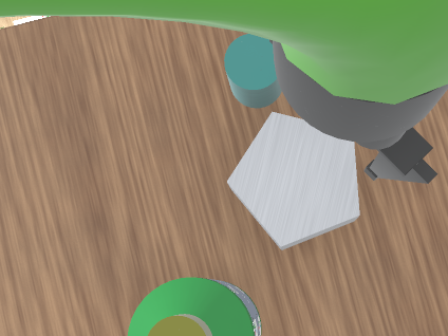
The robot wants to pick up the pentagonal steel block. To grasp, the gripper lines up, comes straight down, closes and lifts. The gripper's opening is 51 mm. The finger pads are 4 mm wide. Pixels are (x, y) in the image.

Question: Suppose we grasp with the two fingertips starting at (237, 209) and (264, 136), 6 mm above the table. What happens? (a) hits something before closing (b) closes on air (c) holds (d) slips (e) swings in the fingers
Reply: a
